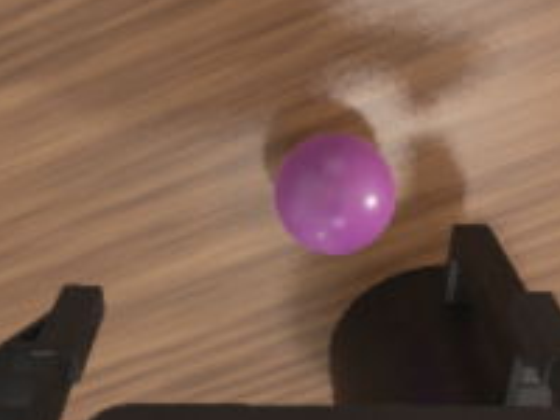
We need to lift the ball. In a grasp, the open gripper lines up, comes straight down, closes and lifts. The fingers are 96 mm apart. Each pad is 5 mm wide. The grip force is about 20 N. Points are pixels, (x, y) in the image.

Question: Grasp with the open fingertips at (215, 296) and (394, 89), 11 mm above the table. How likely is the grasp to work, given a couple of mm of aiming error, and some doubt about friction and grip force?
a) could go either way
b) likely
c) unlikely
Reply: b
